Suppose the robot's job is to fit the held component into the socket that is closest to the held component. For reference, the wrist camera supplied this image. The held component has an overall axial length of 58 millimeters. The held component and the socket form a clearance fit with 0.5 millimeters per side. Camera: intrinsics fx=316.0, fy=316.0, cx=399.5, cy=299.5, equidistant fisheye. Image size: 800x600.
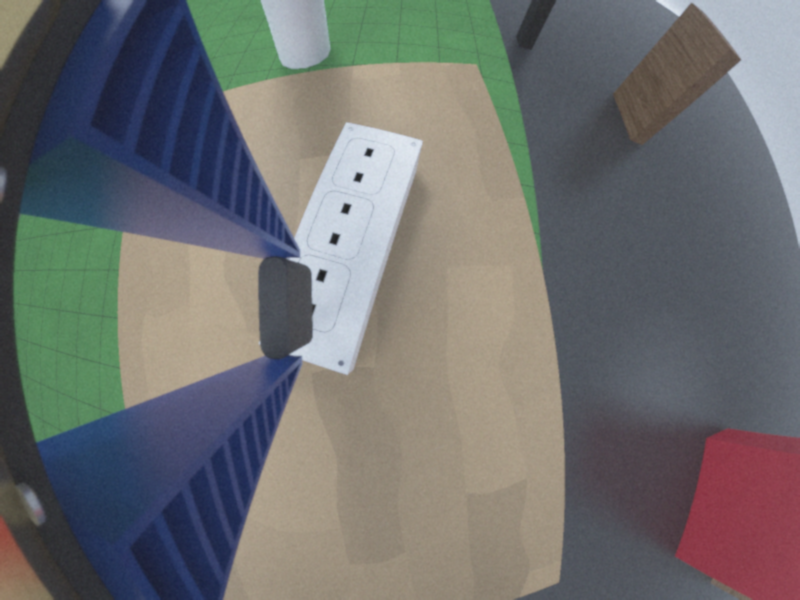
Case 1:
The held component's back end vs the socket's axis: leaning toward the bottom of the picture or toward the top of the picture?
Down
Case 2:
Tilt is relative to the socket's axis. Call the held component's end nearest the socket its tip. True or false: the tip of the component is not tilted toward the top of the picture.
False
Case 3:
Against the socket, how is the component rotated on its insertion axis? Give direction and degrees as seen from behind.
Anticlockwise 17°
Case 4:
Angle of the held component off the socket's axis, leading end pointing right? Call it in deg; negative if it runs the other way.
3
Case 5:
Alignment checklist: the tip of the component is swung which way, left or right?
right
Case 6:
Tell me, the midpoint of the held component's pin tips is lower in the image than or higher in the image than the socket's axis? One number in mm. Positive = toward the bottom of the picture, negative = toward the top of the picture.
7.7
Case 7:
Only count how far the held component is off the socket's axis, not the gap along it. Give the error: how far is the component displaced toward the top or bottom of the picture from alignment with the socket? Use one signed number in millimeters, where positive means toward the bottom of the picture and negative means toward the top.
+7.7 mm
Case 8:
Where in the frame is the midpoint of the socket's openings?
(315, 292)
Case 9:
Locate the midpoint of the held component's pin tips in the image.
(309, 303)
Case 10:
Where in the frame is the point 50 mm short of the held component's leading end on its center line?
(279, 307)
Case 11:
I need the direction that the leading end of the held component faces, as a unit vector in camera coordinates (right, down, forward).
[-0.01, -0.02, 1.00]
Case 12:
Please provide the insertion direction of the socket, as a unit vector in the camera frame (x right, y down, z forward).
[-0.06, 0.15, 0.99]
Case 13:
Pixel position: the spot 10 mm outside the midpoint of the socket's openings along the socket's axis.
(312, 289)
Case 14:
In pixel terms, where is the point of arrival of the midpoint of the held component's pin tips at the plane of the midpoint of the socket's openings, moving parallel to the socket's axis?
(311, 304)
